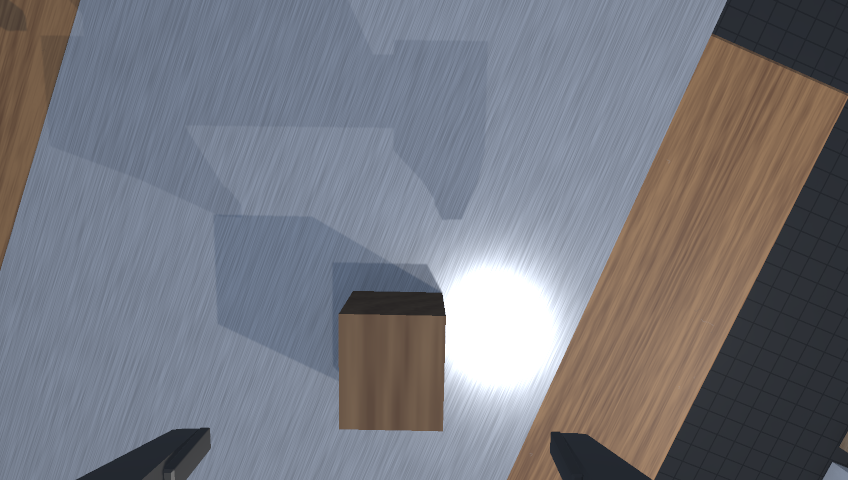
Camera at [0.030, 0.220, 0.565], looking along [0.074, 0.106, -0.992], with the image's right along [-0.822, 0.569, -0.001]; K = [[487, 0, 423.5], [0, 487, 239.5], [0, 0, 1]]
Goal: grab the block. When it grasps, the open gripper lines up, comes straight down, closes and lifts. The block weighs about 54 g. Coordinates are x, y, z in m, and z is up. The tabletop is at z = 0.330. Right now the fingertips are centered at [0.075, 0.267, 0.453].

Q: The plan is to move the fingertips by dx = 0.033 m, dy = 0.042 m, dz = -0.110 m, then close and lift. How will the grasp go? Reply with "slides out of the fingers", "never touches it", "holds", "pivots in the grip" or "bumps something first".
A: never touches it
